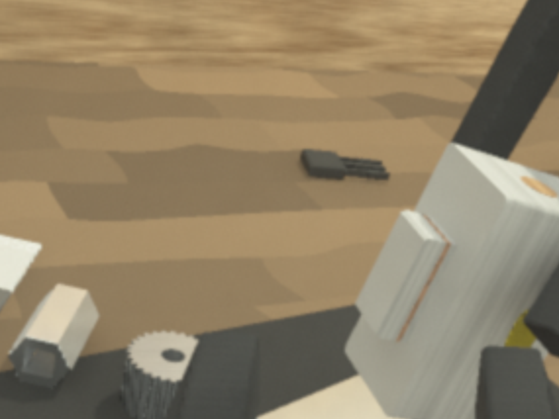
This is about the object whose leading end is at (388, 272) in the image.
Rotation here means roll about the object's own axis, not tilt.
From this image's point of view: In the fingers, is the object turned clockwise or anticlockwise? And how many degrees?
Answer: 23° clockwise
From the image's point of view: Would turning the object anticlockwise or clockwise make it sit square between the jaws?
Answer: anticlockwise
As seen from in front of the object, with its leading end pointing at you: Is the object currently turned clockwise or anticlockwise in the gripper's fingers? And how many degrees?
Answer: 23° clockwise
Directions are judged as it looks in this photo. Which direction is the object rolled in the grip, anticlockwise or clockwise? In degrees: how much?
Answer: 23° clockwise
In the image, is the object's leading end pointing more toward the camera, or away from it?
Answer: toward
